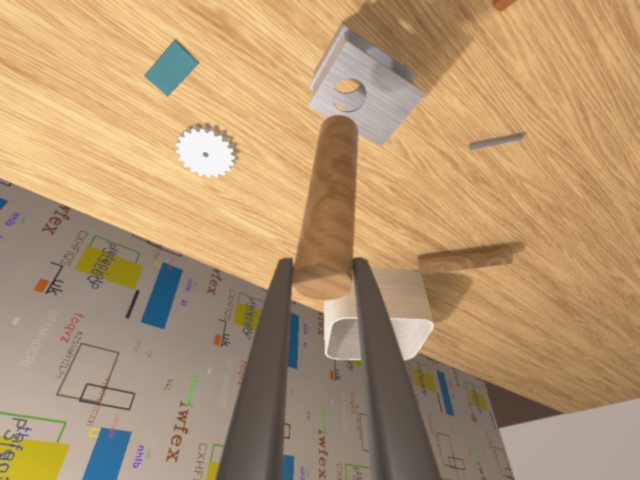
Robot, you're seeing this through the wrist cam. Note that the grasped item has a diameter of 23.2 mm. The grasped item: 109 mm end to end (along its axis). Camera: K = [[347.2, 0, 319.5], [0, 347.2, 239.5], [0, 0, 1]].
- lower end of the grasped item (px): (338, 133)
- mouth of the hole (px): (349, 96)
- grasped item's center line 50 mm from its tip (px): (332, 186)
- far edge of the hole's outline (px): (350, 112)
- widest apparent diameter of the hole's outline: 36 px
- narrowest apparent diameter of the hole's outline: 33 px
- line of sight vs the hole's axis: 26°
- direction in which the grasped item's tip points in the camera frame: [0.10, -0.73, 0.67]
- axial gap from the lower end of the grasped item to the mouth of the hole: 45 mm
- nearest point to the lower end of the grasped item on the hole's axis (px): (354, 131)
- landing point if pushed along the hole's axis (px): (335, 97)
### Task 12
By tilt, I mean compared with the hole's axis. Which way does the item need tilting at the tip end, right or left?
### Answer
Left
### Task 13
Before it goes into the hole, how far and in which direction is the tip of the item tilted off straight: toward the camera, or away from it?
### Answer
2° away from the camera
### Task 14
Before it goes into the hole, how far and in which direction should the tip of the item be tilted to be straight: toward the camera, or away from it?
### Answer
2° toward the camera
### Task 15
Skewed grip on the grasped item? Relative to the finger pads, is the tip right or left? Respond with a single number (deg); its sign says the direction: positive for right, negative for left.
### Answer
6
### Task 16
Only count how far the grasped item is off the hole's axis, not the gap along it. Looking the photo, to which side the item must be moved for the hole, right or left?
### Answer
Right
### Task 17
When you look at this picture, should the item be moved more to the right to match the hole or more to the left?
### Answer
right
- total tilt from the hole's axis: 6°
